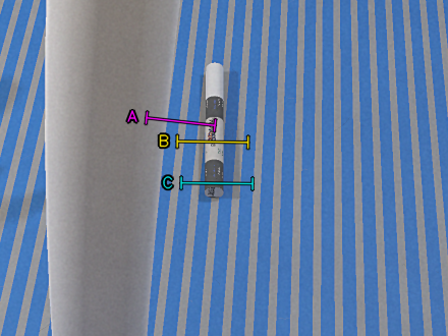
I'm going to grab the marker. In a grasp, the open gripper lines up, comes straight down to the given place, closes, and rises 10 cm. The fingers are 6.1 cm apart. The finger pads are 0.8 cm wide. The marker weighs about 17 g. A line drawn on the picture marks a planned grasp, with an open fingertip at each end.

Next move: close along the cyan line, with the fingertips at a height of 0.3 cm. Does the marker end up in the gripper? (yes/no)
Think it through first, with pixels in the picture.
Open fingertips: (181, 182) and (252, 183)
Way in: clear.
The fingers overlap it by 1.3 cm from their tips.
Width at the pads: 1.5 cm
Once gripped, the pads press on it head-on.
Weight: about 17 g
Center of mass: (214, 127), 5.7 cm horizontally from the middle of where it's gripped
The pads can hold that.
Answer: yes
